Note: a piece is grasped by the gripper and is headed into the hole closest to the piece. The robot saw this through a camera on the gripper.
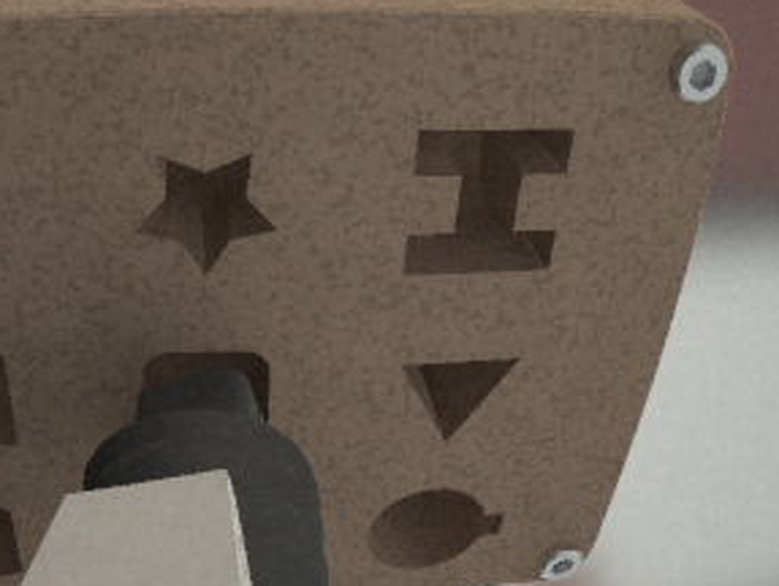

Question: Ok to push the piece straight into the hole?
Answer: No. Roll the piece 17 degrees clockwise, as seen from its rear end. Then push it straight in.

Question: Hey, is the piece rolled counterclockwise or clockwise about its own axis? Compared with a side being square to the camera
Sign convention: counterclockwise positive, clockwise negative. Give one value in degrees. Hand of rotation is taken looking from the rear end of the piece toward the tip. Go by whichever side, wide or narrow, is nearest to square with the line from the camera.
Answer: 18
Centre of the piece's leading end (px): (203, 415)
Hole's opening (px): (206, 401)
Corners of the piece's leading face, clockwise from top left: (135, 388), (239, 364), (268, 439), (169, 461)
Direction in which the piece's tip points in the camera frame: [0.02, -0.47, 0.88]
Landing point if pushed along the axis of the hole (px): (202, 401)
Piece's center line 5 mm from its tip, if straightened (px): (204, 446)
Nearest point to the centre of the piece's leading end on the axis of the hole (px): (207, 415)
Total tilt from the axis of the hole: 2 degrees
